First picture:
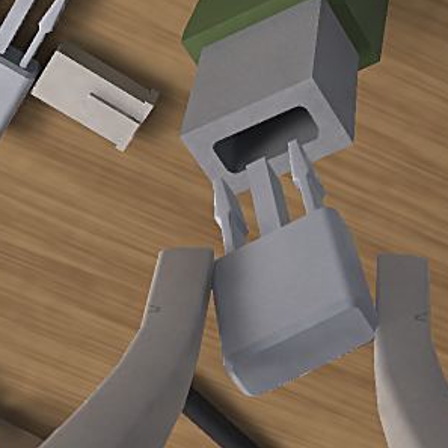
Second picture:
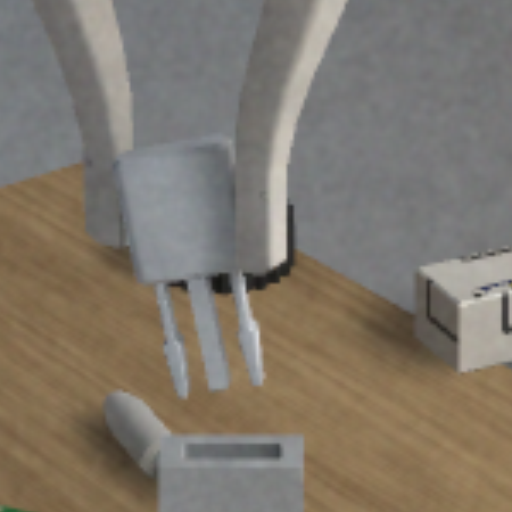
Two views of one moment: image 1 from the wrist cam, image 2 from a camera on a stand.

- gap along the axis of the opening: 12.7 mm
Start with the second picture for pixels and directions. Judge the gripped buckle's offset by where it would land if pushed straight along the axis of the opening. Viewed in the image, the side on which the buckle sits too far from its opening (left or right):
Left
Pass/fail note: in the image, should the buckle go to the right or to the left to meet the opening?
To the right
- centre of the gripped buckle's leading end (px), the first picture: (262, 172)
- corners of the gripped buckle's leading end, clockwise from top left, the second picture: (181, 388), (264, 375), (261, 384), (178, 398)
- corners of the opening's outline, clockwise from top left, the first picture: (209, 144), (303, 103), (324, 135), (231, 176)
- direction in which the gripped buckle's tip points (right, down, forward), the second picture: [0.22, 0.94, 0.25]
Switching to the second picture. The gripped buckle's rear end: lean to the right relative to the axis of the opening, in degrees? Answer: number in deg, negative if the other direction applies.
-11
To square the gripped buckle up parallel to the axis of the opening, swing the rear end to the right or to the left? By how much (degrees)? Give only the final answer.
11 degrees right
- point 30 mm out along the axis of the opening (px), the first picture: (248, 250)
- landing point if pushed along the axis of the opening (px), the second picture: (222, 454)
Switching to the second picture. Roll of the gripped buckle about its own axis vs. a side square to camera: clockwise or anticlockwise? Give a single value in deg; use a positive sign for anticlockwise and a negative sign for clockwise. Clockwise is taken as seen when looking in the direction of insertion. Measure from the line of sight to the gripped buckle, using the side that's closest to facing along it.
-8
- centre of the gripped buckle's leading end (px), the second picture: (221, 386)
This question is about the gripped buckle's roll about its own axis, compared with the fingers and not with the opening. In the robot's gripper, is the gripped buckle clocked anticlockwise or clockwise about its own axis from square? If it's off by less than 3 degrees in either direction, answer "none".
anticlockwise
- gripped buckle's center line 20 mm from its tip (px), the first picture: (280, 247)
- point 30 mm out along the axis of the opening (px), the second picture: (229, 289)
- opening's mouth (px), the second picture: (231, 451)
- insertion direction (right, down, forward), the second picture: [0.04, 0.93, 0.36]
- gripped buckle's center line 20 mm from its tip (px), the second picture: (197, 276)
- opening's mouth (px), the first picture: (266, 140)
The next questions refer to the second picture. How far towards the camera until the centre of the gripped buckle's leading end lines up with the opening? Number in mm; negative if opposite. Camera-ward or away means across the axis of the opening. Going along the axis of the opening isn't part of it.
-1.6
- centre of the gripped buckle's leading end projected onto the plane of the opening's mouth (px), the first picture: (269, 129)
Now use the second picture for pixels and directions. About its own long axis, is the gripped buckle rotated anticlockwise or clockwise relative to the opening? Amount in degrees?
3 degrees clockwise
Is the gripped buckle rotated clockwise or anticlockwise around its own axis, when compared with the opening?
clockwise
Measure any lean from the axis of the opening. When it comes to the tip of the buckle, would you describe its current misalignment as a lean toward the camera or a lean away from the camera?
Toward
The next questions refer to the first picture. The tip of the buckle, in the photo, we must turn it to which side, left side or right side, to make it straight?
right
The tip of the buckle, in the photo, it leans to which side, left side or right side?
left
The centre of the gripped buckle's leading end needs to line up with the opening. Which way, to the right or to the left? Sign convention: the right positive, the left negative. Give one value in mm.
-0.2
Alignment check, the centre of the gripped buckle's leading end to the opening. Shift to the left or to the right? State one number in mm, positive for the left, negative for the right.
0.2
